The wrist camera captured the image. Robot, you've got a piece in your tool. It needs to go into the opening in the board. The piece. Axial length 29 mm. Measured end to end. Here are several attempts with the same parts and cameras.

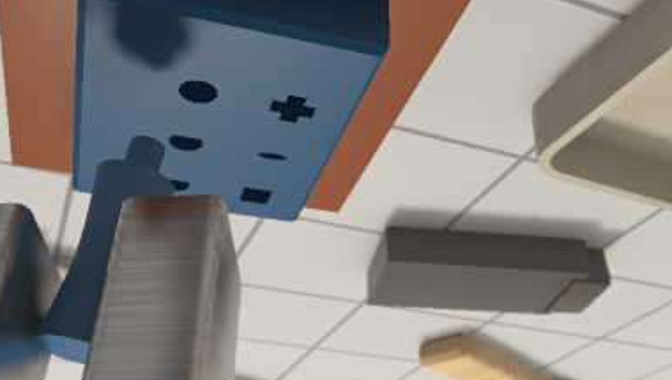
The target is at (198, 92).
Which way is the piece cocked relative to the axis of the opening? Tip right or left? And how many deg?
right, 10 degrees

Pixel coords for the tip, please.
(148, 145)

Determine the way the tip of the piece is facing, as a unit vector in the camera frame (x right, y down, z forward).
[0.17, -0.88, 0.44]

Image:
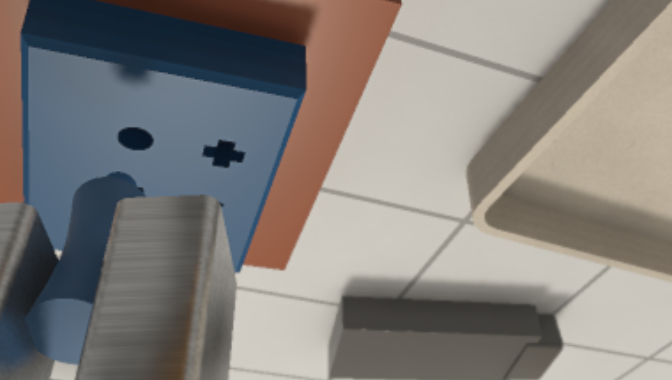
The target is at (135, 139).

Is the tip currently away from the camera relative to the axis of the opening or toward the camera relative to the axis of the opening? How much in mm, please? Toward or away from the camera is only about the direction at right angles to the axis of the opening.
toward, 4 mm

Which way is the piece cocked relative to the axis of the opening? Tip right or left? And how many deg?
right, 5 degrees

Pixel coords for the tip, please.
(120, 185)

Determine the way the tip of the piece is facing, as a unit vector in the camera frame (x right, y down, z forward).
[-0.06, -0.62, 0.78]

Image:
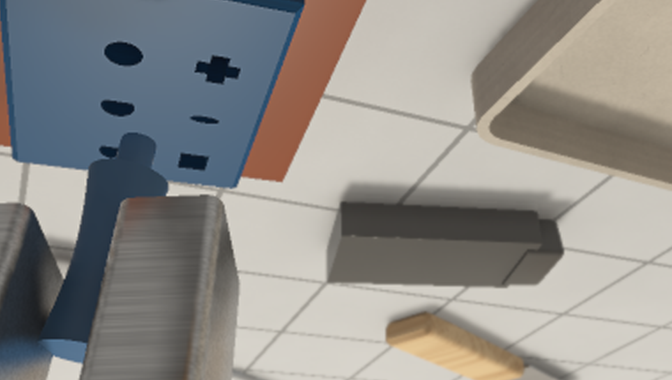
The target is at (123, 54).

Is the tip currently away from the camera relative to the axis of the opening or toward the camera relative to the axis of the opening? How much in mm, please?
toward, 2 mm

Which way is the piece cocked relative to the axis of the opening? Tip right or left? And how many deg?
right, 9 degrees

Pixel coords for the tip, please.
(139, 141)

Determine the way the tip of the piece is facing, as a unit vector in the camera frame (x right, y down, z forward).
[0.12, -0.91, 0.40]

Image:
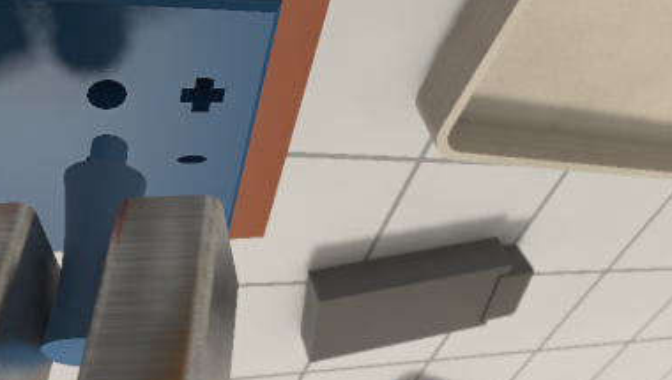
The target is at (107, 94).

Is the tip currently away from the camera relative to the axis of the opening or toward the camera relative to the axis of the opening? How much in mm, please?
away, 1 mm

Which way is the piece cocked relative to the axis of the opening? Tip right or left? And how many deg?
right, 14 degrees

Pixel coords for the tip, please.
(109, 143)

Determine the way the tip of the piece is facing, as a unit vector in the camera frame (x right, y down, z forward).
[-0.05, -0.90, 0.44]

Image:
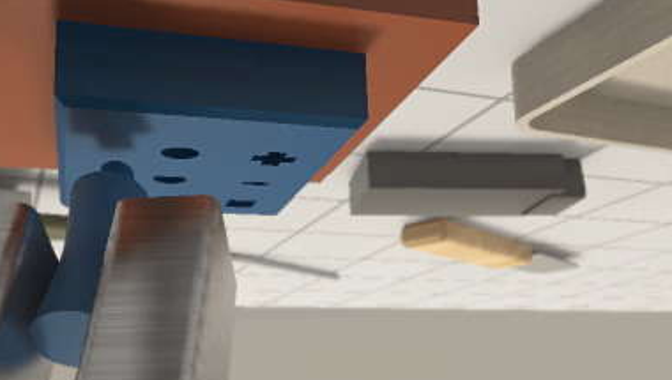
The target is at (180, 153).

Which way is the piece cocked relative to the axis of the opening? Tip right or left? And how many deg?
right, 7 degrees

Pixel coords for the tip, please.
(117, 173)

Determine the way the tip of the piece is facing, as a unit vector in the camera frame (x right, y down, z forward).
[-0.06, -0.71, 0.70]

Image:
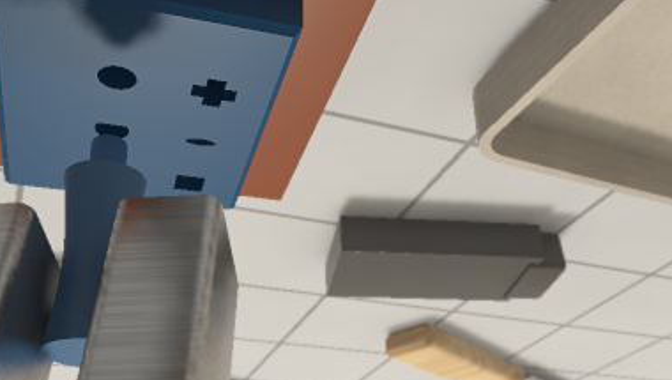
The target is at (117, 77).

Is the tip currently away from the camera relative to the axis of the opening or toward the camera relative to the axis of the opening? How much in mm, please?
0 mm

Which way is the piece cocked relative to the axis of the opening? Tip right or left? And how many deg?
0 degrees

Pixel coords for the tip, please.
(109, 144)

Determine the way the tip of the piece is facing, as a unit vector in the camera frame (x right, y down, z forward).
[-0.05, -0.90, 0.44]

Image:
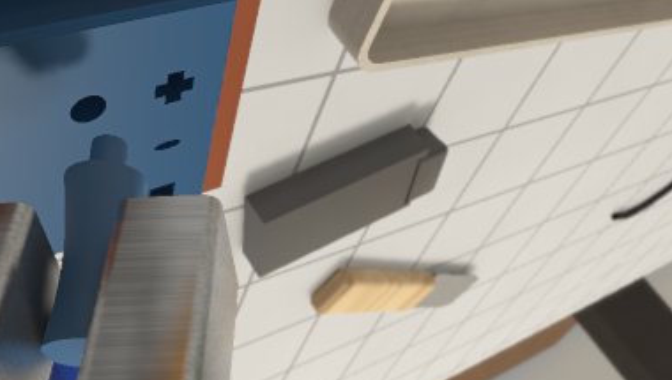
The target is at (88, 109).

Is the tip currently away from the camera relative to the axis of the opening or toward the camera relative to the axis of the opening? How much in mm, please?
toward, 4 mm

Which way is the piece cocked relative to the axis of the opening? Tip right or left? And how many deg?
right, 31 degrees

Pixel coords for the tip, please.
(109, 143)

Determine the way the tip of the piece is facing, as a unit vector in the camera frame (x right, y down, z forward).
[-0.05, -0.90, 0.44]

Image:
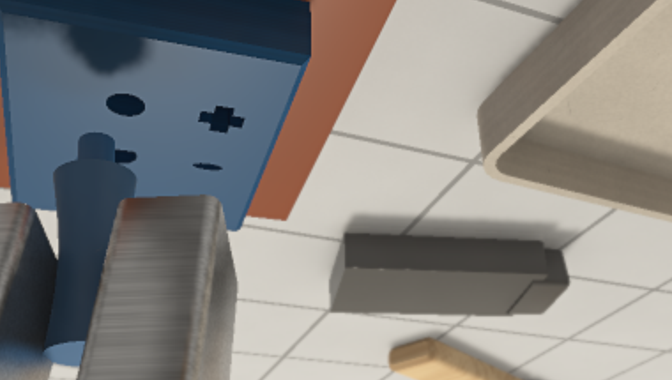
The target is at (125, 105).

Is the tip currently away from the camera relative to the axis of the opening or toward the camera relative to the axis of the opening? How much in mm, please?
toward, 2 mm

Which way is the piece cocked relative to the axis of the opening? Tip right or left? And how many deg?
left, 4 degrees

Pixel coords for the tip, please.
(96, 141)

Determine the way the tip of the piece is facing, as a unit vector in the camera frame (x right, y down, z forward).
[-0.10, -0.91, 0.40]
